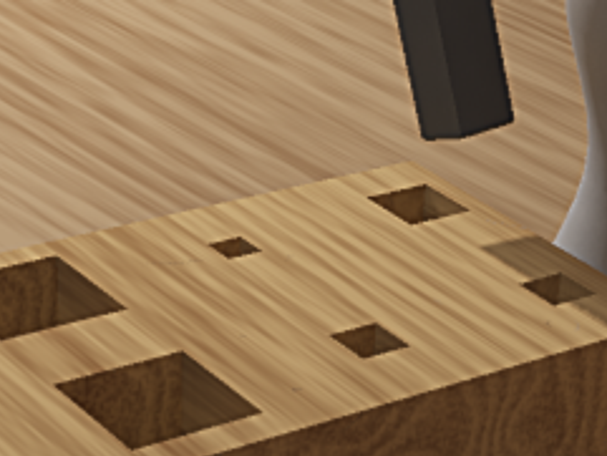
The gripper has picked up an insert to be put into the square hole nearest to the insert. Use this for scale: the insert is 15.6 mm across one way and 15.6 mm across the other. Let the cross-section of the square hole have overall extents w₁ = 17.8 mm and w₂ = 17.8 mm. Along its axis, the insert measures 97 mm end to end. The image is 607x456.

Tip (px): (468, 132)
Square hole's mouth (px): (418, 204)
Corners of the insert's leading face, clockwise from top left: (426, 140), (474, 125), (511, 123), (462, 139)
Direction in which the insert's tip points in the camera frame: [0.21, 0.90, 0.37]
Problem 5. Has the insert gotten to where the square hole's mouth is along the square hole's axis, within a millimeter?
No
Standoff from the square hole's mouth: 21 mm
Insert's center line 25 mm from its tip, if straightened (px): (478, 23)
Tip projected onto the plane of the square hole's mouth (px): (461, 218)
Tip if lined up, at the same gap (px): (424, 118)
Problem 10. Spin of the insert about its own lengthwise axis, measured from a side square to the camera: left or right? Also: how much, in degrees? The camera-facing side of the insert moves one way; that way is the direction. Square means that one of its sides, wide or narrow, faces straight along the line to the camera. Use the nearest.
Right, 36°
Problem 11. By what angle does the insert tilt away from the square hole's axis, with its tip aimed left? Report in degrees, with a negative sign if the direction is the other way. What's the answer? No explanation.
-17
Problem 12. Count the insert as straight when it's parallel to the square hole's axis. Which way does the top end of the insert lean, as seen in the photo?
Left
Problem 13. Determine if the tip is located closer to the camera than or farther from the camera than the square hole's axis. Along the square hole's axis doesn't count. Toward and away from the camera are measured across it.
Closer
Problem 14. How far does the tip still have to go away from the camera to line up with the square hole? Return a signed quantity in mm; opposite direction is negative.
+6
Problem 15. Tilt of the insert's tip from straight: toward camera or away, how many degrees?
Toward, 14°
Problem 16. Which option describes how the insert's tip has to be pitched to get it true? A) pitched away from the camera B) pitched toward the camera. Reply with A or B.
A
